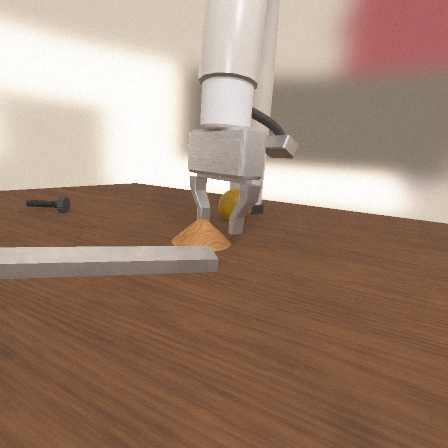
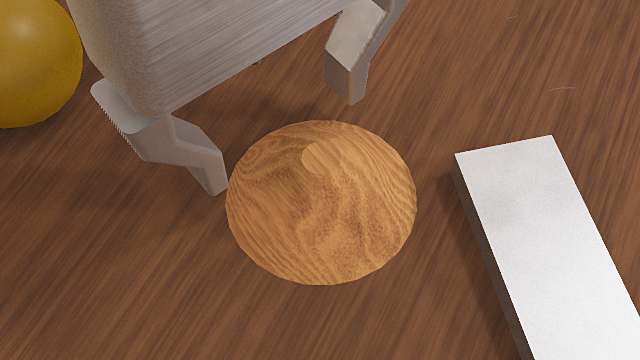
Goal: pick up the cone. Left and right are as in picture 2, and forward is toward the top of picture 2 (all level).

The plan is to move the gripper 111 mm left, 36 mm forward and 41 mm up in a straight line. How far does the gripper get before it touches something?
About 75 mm
